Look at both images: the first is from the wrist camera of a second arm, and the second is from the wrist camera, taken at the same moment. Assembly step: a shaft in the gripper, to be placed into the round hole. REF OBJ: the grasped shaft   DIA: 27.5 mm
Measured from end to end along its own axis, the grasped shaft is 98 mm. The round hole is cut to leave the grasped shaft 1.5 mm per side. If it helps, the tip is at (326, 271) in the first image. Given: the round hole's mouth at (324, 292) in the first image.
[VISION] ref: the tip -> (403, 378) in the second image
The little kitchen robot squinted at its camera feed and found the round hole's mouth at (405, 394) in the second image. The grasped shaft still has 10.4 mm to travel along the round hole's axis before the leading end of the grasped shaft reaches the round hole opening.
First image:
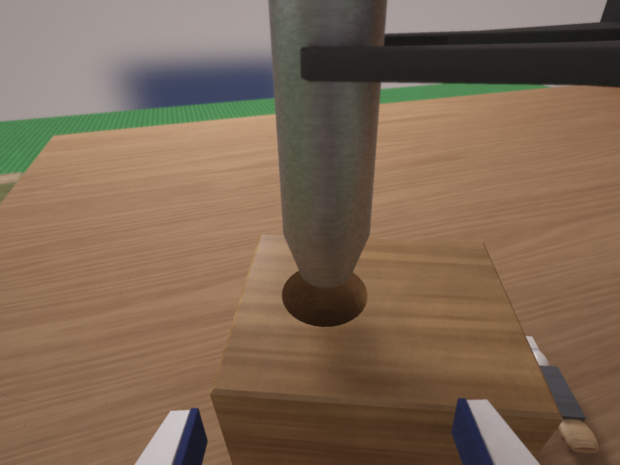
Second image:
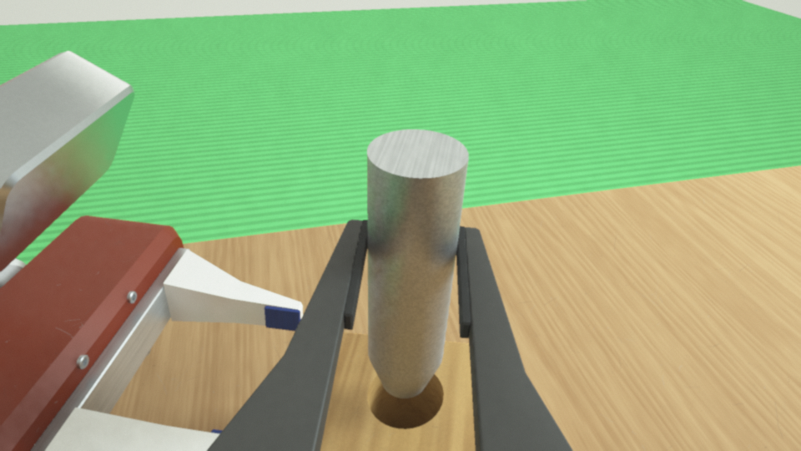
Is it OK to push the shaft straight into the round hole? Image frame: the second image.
Not yet. Tilt the shaft's back end 5.5 degrees left, pivoting on its tip. Then slide it straight in.
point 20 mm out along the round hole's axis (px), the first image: (324, 249)
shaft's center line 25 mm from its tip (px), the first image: (326, 205)
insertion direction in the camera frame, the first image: [0.02, 0.80, 0.60]
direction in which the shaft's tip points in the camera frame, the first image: [0.02, 0.86, 0.52]
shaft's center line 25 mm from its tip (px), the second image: (406, 335)
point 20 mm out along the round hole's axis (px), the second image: (402, 361)
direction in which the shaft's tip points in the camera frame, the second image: [-0.03, 0.80, 0.59]
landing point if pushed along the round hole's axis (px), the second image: (405, 395)
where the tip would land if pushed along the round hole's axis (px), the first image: (325, 292)
